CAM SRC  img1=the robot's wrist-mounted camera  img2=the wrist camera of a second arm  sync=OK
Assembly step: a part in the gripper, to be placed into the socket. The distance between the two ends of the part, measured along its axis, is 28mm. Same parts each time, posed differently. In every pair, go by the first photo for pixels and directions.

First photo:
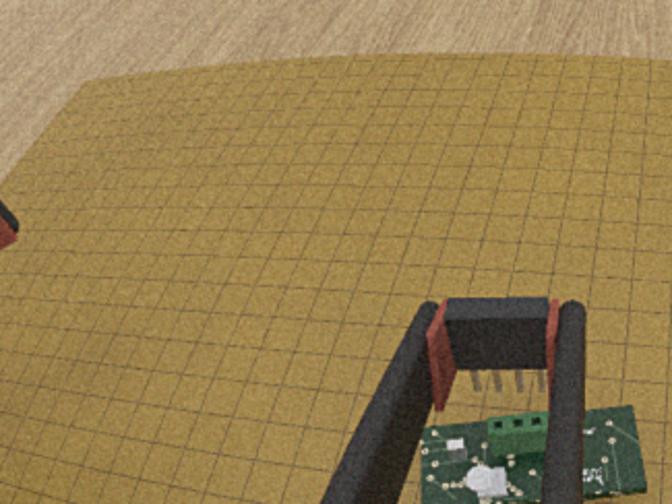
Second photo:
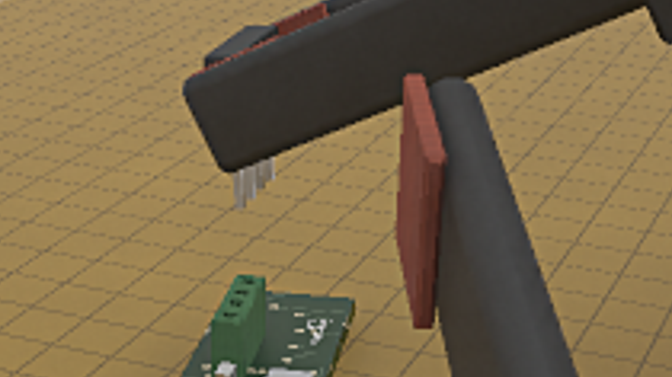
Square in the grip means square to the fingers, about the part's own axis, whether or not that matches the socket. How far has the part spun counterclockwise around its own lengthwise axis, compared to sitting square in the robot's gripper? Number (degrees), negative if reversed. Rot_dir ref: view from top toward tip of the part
-0.1
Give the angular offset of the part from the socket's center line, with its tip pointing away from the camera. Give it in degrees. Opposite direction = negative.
-4.9
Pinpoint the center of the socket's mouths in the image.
(527, 421)
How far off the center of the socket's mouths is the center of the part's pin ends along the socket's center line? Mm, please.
21.7 mm

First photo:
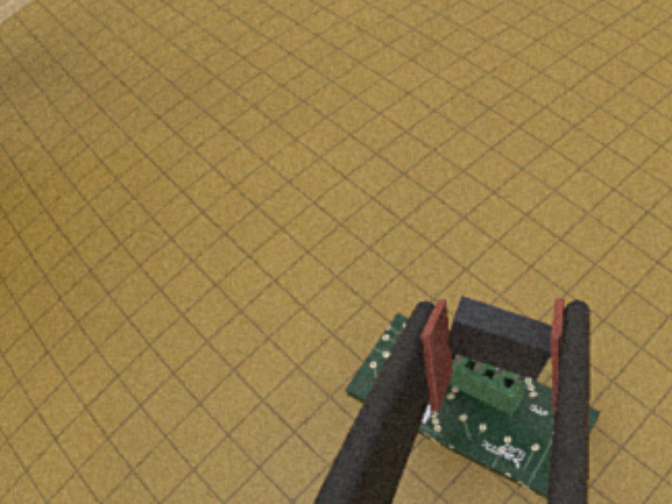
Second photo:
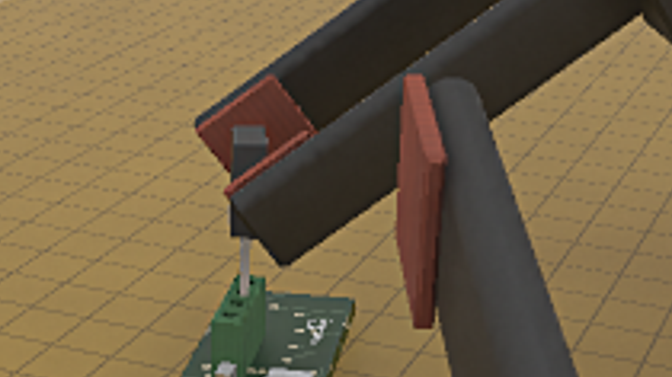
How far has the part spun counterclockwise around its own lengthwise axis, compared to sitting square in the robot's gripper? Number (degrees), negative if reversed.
-13.0
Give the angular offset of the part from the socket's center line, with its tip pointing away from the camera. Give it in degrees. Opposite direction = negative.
5.8
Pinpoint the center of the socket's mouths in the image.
(480, 368)
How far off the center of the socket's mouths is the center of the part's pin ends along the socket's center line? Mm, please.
1.6 mm

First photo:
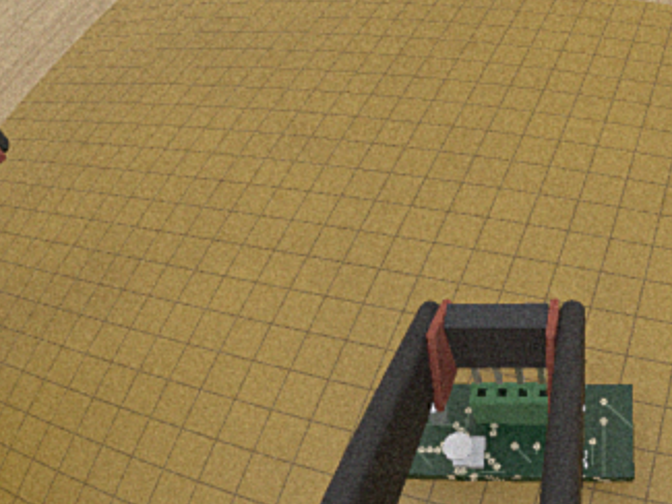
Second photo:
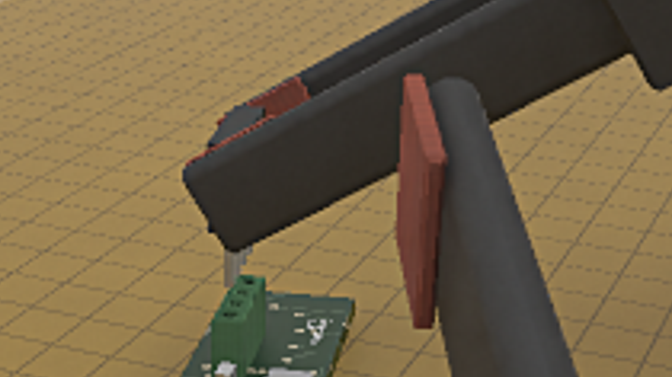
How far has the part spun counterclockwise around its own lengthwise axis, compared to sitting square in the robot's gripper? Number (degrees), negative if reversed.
0.0
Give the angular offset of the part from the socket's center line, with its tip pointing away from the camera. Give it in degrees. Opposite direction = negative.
0.0
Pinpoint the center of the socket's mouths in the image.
(512, 392)
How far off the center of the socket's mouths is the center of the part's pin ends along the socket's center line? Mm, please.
5.6 mm
